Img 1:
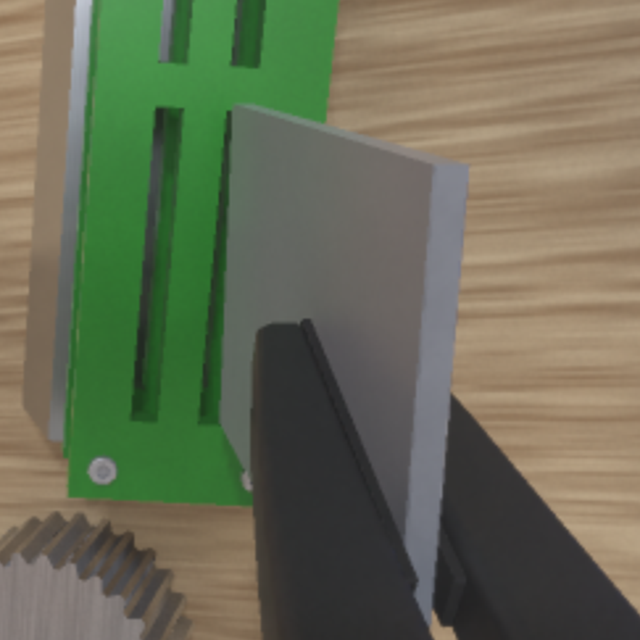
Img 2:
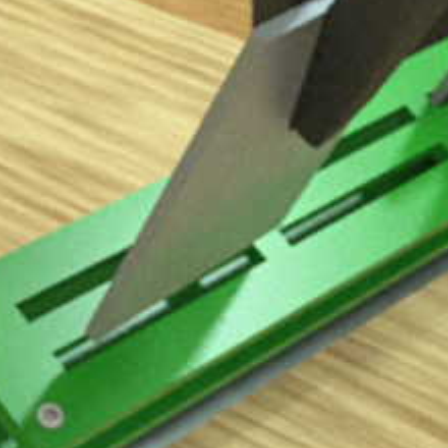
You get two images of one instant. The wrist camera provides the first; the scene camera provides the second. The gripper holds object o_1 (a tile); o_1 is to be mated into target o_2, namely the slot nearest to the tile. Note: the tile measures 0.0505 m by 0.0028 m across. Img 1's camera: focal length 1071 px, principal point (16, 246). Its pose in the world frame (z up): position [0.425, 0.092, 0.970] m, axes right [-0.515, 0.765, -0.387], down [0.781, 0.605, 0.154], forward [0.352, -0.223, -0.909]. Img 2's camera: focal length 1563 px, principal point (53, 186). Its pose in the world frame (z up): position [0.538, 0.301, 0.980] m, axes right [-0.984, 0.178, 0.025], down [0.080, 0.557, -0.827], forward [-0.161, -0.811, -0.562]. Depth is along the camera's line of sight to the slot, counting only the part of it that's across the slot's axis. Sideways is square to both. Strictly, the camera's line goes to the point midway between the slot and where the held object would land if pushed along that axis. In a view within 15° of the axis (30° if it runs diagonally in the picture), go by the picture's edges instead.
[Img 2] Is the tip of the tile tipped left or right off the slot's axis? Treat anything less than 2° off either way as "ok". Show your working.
Tip at (186, 276)
30 mm back along its center line: (247, 179)
If it were straight, that would be at (247, 179)
The difference has a component of 0.1 px left
At about 5.96 px/mm, that's 0.1 / 5.96 = 0.0 mm
Its tail end leans asin(0.0 / 30) = 0° that way
Answer: ok
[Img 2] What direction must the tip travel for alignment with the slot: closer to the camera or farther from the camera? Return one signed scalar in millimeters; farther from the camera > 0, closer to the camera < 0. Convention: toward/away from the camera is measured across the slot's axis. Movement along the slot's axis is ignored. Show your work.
Img 2: tip at (186, 276), slot at (164, 304)
Img 1: tip at (234, 267), slot at (225, 272)
Let g be the gap along the axis, d the offset away from img 2's camera, and s the offset to the right in img 2
s ≈ 0.7 mm
In img 2 it looks 6.4 mm out along the axis: 0.63 g + 0.78 d = 6.4
In img 1 it looks 0.3 mm out along the axis: 0.29 g - 0.89 d + 0.36 s = 0.3
Solving: g = 7.3 mm, d = 2.3 mm
Answer: -2.3
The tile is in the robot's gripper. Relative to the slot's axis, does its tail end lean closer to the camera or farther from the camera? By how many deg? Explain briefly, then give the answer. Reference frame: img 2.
If it were straight, the tile would be seen about 40° from end-on
It's seen about 40° from end-on
Its tail end leans 40 - 40 = 0°
Answer: 0°
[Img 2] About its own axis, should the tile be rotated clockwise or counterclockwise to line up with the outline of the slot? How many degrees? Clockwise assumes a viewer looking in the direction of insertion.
Clockwise, 3°
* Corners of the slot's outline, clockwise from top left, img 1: (226, 110), (255, 111), (225, 426), (197, 424)
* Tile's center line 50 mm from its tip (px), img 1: (326, 364)
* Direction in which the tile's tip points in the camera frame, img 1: [0.00, -0.19, 0.98]
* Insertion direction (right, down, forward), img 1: [0.00, -0.19, 0.98]
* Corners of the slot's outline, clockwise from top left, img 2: (51, 352), (253, 242), (268, 260), (66, 372)
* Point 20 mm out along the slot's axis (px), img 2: (202, 243)
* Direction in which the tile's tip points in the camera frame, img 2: [-0.28, 0.59, 0.76]
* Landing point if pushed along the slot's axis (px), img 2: (173, 298)
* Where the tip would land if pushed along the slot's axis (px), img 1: (225, 258)
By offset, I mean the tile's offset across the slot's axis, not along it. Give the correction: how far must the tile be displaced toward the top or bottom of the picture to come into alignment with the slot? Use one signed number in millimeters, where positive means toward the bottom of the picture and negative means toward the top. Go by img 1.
+2.4 mm
